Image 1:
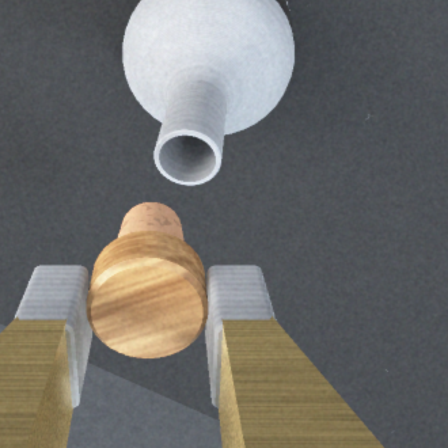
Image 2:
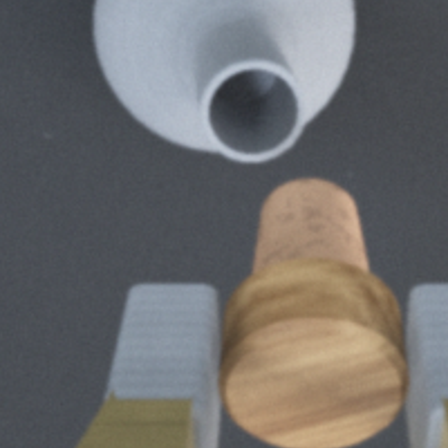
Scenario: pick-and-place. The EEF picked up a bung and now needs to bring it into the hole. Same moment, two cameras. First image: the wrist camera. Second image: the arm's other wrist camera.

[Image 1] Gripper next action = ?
Tilt the bung's back end 6° left and 15° away from the camera, pivoting on its tip. Shift the bung 0.0048 m right and 0.0034 m away from the camera. Then slide it straight in.
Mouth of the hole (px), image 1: [187, 159]
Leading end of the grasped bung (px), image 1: [151, 228]
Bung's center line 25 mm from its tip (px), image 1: [147, 299]
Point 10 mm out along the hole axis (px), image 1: [182, 181]
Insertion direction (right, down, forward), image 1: [0.14, -0.59, 0.80]
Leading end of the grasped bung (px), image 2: [308, 217]
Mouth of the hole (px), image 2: [253, 112]
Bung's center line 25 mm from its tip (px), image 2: [312, 364]
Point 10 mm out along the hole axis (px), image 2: [260, 132]
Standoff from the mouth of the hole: 0.0326 m
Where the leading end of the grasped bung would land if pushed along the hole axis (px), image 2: [278, 133]
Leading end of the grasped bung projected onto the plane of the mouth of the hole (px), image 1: [172, 145]
